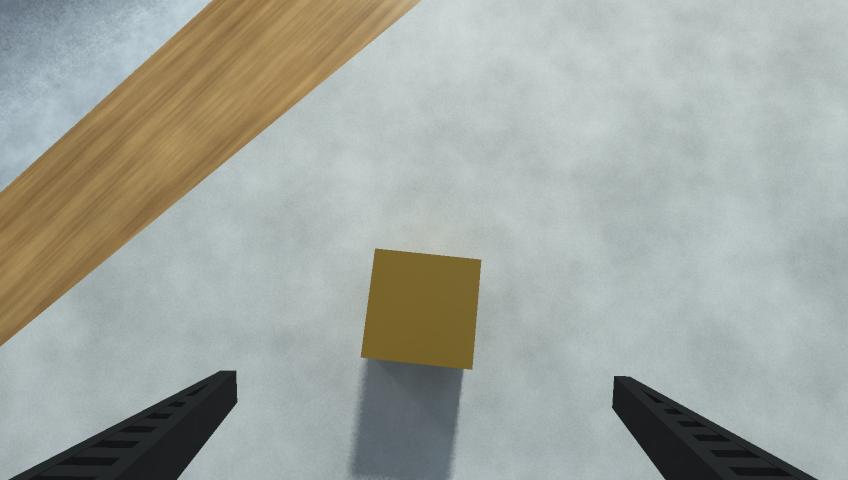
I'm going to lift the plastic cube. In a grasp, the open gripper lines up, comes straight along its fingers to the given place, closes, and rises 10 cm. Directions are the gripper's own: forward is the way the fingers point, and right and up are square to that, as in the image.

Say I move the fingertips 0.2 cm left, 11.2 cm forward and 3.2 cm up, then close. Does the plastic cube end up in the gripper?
No

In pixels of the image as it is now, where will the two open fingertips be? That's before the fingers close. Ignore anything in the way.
(318, 229) and (526, 231)

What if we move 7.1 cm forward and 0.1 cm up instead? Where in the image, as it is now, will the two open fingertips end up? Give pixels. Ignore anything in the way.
(302, 314) and (549, 317)

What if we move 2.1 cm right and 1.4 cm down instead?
(315, 434) and (687, 440)

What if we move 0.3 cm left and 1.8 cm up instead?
(224, 323) and (607, 328)

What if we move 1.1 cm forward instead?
(251, 371) and (599, 376)

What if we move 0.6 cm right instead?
(258, 386) and (634, 392)

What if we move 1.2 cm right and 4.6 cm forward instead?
(317, 334) and (598, 338)
